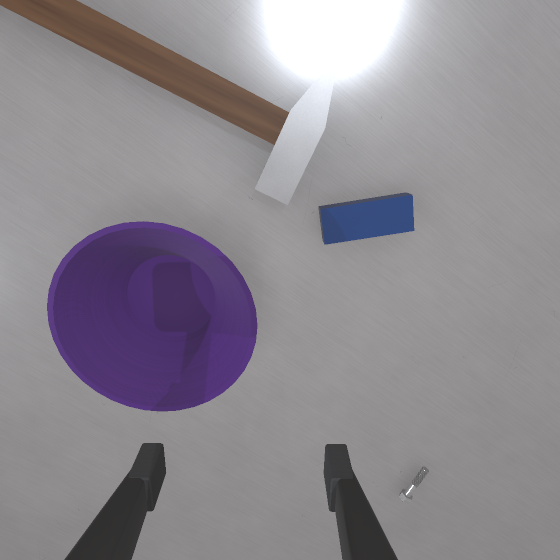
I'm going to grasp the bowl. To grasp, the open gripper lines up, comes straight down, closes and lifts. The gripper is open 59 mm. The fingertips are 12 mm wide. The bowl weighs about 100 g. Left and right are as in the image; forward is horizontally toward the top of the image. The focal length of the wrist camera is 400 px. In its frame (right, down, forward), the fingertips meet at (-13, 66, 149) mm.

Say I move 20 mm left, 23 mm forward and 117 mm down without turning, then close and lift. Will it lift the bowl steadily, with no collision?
No.

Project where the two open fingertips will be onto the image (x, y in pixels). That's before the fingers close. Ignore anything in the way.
(178, 289) and (272, 290)

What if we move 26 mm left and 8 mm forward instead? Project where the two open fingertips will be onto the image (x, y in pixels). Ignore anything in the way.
(90, 441) and (253, 442)

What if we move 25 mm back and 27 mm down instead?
(186, 457) and (315, 457)

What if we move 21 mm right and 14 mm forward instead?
(221, 427) and (384, 428)

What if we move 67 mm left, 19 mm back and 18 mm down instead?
(23, 461) and (162, 462)

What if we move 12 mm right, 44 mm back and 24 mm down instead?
(214, 495) and (341, 495)

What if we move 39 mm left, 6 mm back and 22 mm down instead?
(88, 431) and (226, 432)

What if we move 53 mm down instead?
(193, 378) and (312, 379)

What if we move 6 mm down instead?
(169, 445) and (322, 446)
